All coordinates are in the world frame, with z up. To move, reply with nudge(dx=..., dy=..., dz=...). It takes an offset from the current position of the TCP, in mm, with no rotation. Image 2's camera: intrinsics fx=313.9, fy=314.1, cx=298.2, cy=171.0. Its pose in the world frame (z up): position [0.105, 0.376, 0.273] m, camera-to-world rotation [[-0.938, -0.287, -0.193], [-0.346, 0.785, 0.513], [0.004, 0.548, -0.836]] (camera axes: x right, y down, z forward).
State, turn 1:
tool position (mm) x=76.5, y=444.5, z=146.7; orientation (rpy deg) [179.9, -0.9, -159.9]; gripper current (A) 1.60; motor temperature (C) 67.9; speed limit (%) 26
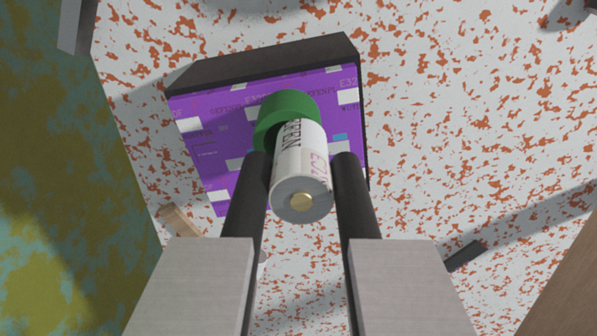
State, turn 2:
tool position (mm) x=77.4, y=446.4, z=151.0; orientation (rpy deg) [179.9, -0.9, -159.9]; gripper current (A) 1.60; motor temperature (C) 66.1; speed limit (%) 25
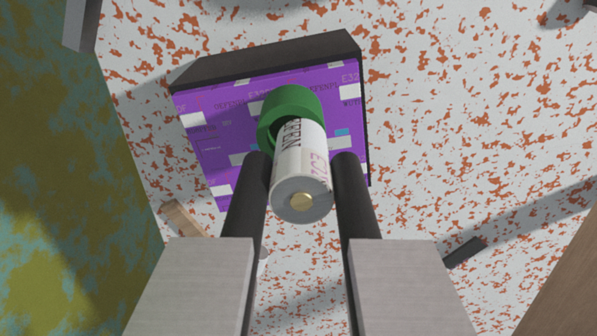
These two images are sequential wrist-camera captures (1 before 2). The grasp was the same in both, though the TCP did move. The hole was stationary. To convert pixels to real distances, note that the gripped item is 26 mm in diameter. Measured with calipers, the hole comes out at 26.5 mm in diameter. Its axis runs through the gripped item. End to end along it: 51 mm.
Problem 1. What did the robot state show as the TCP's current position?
x=77.4, y=446.4, z=151.0

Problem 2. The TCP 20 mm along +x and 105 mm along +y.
nudge(dx=20.0, dy=105.0, dz=0.0)

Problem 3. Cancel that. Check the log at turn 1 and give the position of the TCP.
x=76.5, y=444.5, z=146.7
